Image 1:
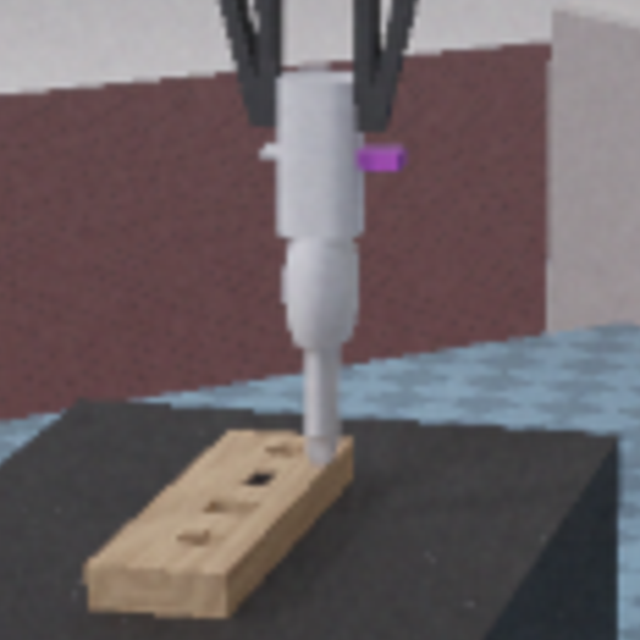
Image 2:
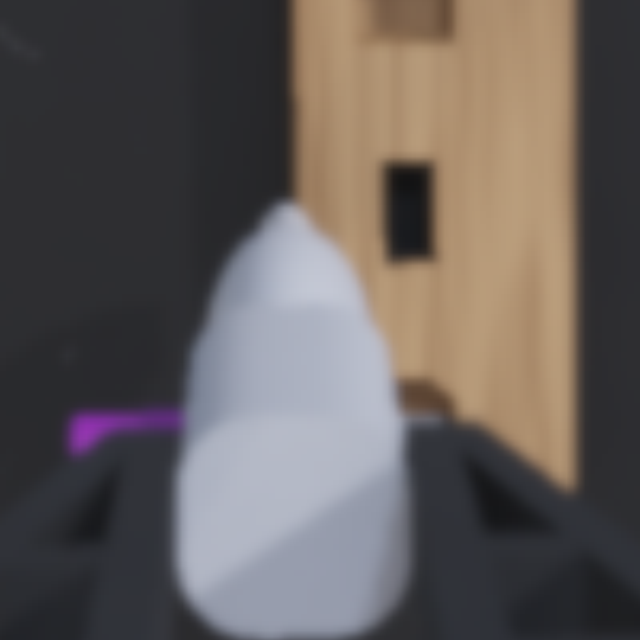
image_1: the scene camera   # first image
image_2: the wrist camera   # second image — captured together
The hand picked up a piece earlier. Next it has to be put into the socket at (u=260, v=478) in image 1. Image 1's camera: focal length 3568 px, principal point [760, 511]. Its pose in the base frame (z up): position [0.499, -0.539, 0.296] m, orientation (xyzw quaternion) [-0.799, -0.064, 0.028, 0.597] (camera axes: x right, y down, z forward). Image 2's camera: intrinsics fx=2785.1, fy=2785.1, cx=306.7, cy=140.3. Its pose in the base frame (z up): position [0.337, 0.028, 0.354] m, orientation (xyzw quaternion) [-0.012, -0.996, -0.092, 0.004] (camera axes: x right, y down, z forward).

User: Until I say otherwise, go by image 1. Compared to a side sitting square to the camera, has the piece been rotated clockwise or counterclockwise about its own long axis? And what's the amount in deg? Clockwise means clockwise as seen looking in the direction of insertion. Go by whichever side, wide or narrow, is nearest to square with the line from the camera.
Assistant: Can't tell exactly from this view: probably between 35° clockwise and 19° counterclockwise. A closer look or another angle would help.

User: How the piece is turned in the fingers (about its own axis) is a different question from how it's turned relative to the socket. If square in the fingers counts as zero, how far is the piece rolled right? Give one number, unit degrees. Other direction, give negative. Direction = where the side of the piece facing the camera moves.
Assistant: 0

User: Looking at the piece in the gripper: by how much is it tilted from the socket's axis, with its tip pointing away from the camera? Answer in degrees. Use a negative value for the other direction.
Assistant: 0
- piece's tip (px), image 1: [323, 461]
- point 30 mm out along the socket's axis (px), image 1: [259, 321]
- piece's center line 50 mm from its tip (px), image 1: [321, 196]
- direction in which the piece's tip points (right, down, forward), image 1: [-0.03, 0.96, 0.28]
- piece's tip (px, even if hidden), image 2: [287, 261]
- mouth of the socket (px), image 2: [409, 212]
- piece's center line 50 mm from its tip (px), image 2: [291, 426]
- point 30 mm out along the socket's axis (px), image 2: [426, 291]
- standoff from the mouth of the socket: 3 mm
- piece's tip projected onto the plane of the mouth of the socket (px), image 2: [287, 253]
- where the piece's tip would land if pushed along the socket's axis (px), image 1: [323, 477]
